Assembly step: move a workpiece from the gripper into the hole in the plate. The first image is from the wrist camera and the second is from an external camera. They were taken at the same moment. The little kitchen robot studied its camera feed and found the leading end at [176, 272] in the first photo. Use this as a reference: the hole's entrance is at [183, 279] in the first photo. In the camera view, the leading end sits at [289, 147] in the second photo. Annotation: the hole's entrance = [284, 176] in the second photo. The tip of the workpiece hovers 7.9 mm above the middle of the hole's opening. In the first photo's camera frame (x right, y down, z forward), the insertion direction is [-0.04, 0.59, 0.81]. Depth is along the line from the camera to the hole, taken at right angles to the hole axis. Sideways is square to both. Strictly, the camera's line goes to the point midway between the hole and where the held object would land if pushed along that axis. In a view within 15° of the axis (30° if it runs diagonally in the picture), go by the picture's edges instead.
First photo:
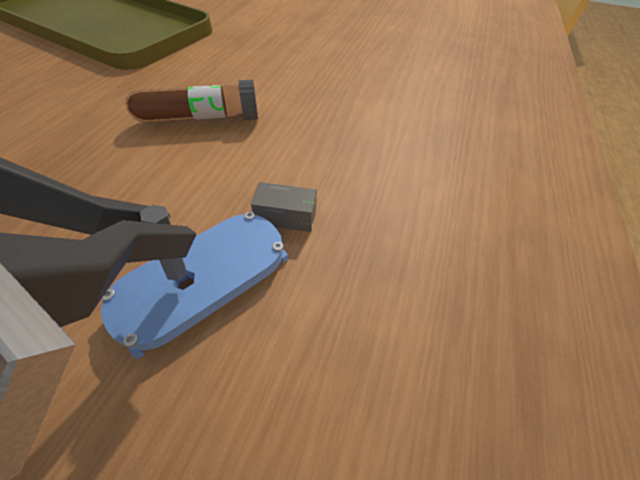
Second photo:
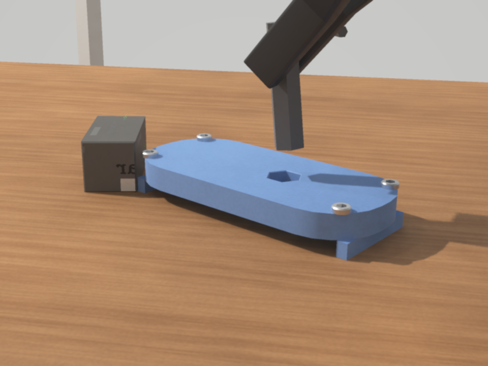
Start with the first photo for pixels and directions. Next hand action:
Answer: Tilt the workpiece's top 7° left, pivoting on its leading end. Roll it 14° clockwise, as seen from its top. Move the workpiece 0.6 mm right and 1.1 mm farther from the camera. Then push it straight in.
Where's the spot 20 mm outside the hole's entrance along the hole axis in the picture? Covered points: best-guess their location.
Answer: [165, 252]
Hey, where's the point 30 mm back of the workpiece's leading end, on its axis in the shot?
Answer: [156, 219]
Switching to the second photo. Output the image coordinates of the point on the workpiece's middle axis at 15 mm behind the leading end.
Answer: [285, 91]
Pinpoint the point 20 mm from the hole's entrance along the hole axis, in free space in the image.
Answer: [286, 102]
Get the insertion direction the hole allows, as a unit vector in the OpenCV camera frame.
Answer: [-0.01, 0.94, 0.33]
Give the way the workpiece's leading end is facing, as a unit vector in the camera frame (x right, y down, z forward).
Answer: [0.08, 0.96, 0.25]
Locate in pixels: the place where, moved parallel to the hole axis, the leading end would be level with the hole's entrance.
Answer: [288, 175]
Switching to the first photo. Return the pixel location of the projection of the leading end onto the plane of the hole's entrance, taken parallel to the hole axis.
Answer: [183, 282]
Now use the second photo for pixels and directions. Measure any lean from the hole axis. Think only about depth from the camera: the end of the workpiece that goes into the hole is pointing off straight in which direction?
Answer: Toward the camera
